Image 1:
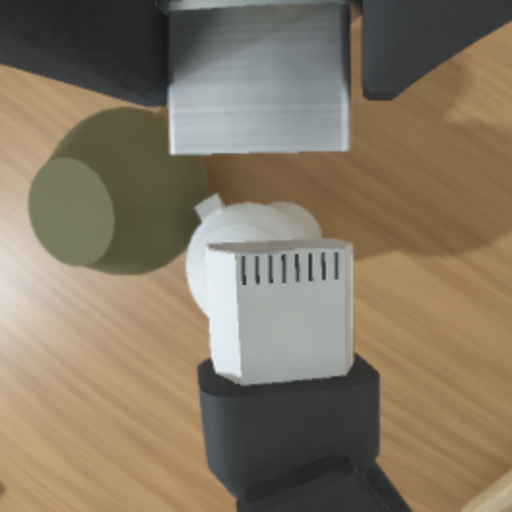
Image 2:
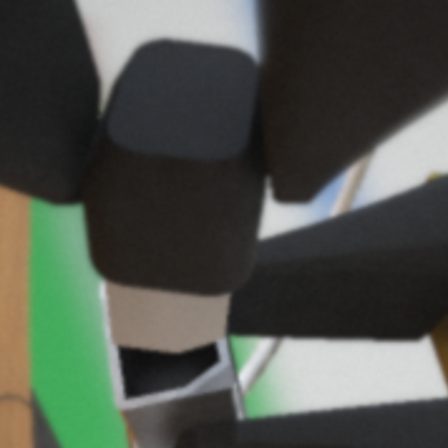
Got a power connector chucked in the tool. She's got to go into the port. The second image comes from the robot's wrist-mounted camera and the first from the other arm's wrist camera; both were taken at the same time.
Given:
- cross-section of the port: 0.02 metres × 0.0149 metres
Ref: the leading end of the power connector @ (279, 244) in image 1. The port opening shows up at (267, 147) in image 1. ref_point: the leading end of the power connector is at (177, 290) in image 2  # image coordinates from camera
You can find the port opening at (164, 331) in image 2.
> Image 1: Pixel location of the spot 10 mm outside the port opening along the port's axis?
(269, 219)

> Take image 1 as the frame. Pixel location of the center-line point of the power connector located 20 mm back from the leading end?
(285, 386)

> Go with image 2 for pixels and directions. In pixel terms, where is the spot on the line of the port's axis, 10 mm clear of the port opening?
(154, 295)

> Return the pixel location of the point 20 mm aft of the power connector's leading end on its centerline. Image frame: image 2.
(181, 192)

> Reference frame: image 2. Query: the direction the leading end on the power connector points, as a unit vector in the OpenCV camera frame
[-0.16, 0.47, 0.87]

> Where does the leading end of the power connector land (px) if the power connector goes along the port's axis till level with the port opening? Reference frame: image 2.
(187, 336)

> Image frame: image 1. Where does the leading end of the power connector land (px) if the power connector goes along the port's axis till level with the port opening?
(277, 148)

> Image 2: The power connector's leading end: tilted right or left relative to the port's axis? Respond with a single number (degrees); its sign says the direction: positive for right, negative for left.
-8

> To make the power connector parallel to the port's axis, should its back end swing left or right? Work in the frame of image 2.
Left

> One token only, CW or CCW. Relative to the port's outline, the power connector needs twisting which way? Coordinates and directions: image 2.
CCW

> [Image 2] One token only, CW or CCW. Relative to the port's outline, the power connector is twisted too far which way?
CW

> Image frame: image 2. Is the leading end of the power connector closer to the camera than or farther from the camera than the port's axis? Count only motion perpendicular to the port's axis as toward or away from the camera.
Closer

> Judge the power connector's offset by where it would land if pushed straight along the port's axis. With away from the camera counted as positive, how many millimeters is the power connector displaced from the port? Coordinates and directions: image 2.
-1.9 mm

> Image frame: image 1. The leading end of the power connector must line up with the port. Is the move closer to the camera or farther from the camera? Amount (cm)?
0.35 cm farther

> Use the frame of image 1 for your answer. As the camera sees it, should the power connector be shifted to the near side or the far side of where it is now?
the far side
